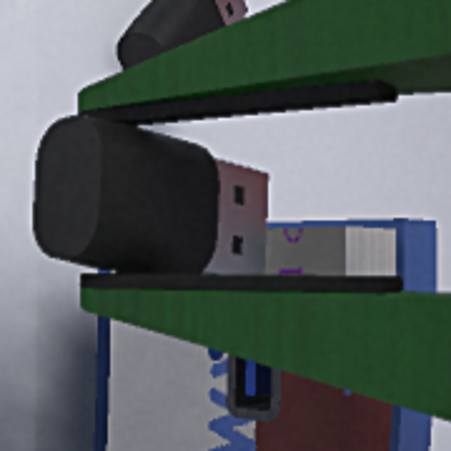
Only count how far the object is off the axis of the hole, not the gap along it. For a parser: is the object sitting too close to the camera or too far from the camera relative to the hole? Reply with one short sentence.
It is too close to the camera.
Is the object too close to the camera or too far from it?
Too close
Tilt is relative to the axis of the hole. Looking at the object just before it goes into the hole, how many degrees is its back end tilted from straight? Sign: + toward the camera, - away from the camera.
-5°
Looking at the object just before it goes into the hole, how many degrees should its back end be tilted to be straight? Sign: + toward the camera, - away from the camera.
+5°
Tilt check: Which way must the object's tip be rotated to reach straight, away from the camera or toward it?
The tip must be rotated 5° away from the camera.
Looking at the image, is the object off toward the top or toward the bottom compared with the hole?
It's off toward the top of the image.
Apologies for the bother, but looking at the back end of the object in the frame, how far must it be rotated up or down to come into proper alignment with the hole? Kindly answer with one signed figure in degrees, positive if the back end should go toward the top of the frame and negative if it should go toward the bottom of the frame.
-6°
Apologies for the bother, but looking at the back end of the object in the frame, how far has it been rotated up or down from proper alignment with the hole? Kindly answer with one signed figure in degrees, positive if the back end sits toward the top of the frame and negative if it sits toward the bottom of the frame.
+6°
